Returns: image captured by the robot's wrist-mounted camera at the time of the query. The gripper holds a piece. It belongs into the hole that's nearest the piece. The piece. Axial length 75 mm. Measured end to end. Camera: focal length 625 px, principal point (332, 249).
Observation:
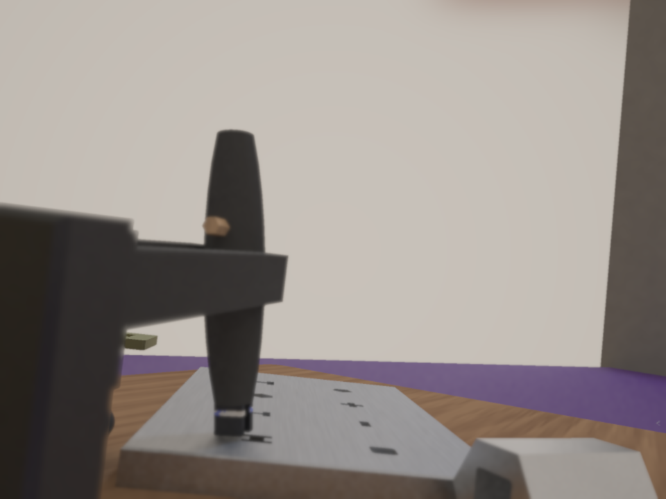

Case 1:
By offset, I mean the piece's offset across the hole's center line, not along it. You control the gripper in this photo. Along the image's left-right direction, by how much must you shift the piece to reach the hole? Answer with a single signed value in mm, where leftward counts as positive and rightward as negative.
-5.8 mm
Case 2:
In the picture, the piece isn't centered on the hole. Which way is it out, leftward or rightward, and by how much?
Leftward, 5.8 mm
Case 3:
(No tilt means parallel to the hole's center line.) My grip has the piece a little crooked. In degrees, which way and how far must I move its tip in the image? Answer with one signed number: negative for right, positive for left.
7°
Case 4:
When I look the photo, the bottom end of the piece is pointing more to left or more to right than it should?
right
